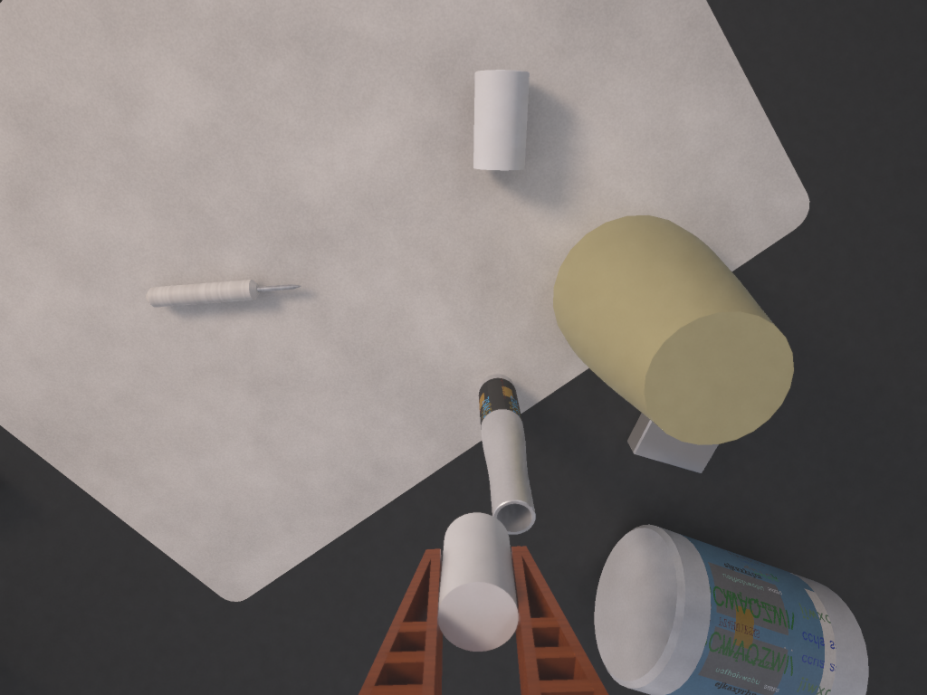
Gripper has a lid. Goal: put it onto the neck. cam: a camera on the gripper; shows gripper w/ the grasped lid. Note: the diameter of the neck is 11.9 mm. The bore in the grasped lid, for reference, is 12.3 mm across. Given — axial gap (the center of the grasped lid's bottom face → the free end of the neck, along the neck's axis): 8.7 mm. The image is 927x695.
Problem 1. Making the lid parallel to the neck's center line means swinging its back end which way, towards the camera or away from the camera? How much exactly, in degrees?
10° away
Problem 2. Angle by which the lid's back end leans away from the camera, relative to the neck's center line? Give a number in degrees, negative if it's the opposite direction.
-10
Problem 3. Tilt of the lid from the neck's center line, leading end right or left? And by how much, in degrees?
0°
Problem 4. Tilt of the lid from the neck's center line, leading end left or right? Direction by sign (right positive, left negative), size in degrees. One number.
0
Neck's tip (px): (514, 518)
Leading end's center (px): (476, 541)
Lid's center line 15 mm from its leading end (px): (477, 577)
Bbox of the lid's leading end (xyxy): [444, 512, 509, 570]
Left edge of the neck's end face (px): (492, 519)
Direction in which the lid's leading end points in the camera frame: [0.01, -0.23, 0.97]
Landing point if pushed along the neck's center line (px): (475, 519)
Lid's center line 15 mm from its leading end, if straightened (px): (478, 585)
